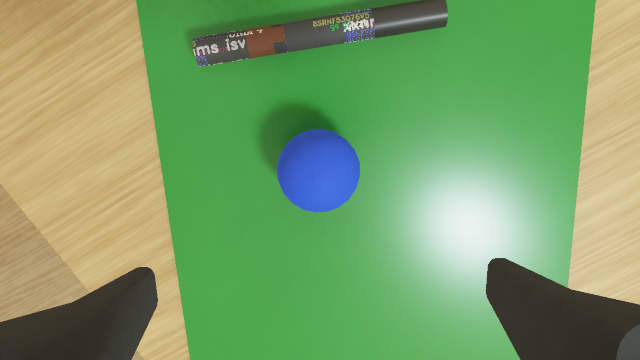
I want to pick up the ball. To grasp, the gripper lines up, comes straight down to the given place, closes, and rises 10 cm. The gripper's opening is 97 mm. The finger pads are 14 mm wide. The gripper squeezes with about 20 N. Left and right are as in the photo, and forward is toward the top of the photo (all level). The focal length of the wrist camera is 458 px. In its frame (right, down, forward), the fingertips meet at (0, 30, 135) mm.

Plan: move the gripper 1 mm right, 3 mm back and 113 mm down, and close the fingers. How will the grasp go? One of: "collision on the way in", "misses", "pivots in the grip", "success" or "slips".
slips
